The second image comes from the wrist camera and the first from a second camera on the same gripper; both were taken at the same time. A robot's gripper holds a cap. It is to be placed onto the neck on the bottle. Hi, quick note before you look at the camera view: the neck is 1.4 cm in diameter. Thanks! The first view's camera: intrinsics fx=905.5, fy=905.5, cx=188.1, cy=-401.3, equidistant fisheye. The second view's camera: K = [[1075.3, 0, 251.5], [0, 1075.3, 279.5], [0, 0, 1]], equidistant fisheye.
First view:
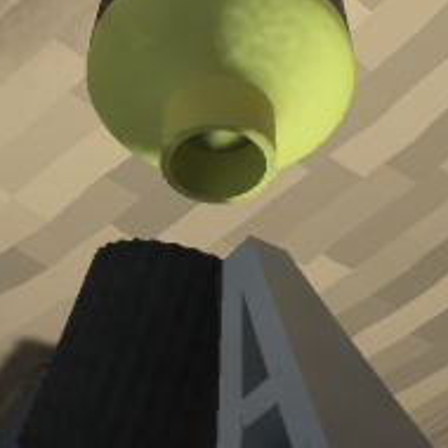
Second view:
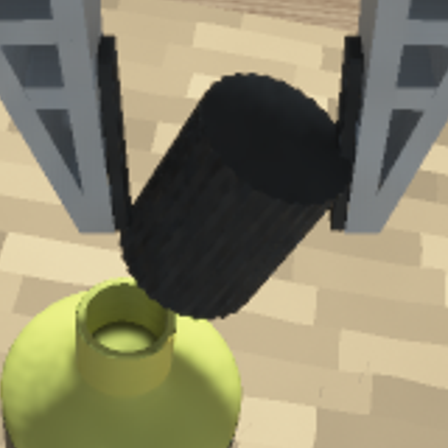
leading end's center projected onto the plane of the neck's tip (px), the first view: (183, 199)
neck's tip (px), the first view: (218, 165)
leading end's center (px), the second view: (188, 256)
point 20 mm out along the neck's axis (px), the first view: (214, 286)
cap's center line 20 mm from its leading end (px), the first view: (124, 435)
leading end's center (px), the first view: (177, 281)
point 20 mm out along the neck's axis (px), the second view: (133, 221)
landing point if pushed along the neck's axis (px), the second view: (179, 320)

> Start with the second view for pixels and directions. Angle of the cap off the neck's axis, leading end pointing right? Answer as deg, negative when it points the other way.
-19

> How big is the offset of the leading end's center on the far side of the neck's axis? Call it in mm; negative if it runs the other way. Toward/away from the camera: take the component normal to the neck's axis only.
0
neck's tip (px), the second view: (126, 316)
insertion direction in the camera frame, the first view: [0.04, -0.10, 0.99]

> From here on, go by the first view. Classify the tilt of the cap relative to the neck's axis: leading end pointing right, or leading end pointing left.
right

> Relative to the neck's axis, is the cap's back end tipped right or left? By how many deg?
left, 12 deg
